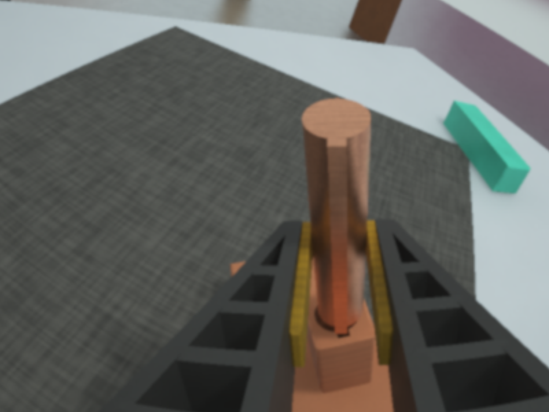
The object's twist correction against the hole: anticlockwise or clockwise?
The twist correction is anticlockwise.
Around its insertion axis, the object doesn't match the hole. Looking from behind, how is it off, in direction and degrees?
Clockwise by 13°
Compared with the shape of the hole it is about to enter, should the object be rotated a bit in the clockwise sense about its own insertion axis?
No
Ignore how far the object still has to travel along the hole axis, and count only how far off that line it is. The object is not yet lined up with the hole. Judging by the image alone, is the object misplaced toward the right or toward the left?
Toward the right
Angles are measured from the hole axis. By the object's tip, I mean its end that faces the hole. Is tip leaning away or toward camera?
away
